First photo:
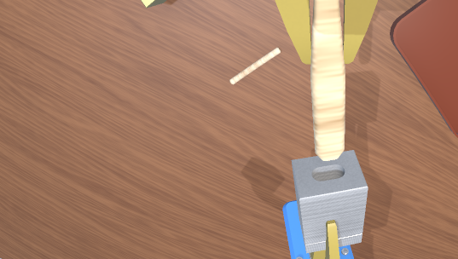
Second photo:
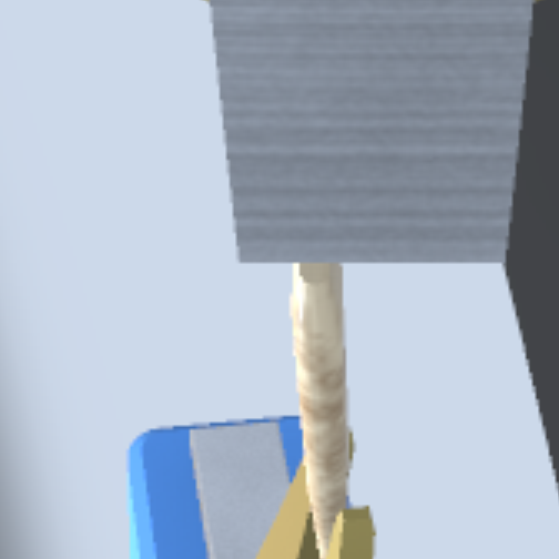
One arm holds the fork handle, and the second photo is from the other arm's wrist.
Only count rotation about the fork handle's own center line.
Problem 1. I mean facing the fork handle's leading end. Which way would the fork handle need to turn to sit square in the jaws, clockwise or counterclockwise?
Counterclockwise
